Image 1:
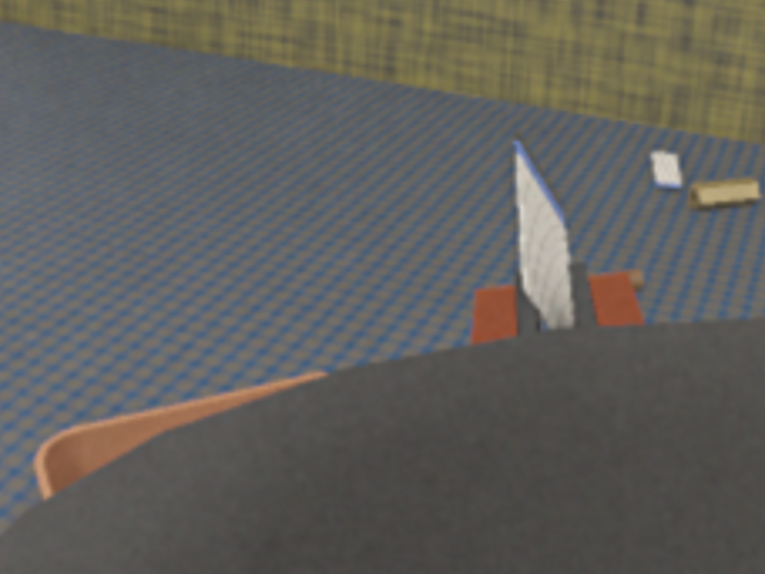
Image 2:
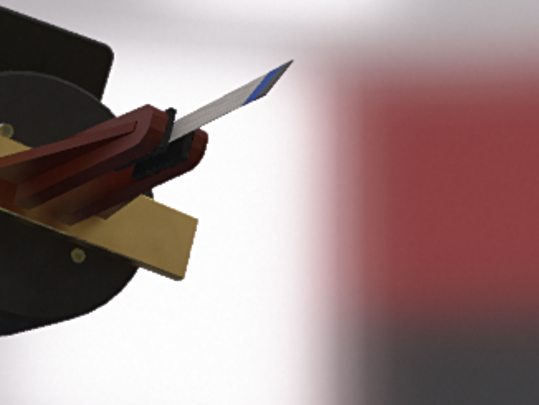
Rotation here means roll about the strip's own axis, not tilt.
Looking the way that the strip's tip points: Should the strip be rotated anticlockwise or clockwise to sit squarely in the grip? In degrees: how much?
clockwise, 24°
